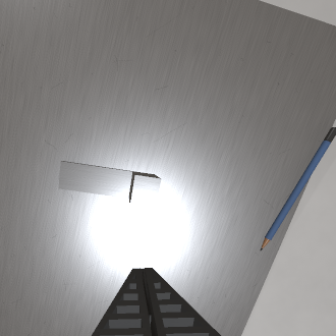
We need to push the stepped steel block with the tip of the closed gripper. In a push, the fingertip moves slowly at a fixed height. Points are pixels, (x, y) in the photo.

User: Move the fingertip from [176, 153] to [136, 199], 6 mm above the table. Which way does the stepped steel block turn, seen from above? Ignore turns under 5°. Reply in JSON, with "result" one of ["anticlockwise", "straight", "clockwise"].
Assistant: {"result": "clockwise"}
